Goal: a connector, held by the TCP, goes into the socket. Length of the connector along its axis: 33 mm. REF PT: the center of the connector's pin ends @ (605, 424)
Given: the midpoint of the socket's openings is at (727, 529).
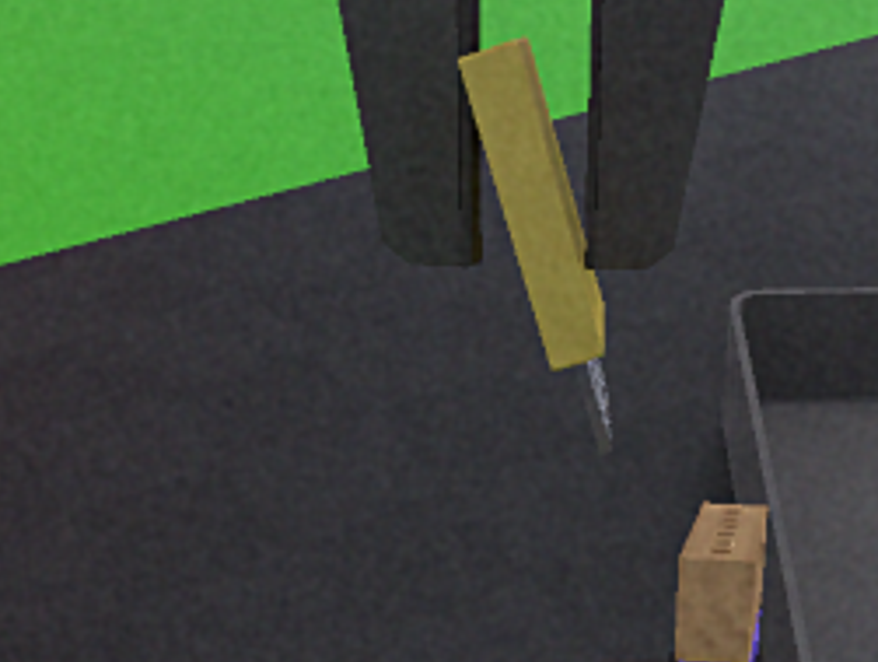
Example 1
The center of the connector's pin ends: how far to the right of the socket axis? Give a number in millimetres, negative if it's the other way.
-12
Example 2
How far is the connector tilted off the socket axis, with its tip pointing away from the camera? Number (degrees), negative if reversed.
+8
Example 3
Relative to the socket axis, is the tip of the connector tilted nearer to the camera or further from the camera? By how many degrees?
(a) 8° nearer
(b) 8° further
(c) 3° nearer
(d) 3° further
b
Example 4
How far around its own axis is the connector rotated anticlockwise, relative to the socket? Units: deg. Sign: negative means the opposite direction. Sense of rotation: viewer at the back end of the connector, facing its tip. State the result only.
+8
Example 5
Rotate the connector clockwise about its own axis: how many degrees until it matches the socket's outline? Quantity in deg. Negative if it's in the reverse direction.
+8
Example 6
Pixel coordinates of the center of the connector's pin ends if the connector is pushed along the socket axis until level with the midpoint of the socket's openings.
(602, 524)
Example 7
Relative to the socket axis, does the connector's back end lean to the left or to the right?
left
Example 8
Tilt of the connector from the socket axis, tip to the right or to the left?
right
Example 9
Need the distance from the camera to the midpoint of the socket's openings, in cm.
13.0 cm
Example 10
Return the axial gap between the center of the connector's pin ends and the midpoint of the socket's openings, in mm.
9 mm
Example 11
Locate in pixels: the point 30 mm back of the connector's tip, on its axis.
(505, 80)
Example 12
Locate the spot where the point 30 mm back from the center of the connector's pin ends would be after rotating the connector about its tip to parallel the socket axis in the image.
(615, 64)
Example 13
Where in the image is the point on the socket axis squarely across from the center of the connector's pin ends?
(733, 429)
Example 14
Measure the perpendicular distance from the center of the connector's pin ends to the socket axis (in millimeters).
12 mm
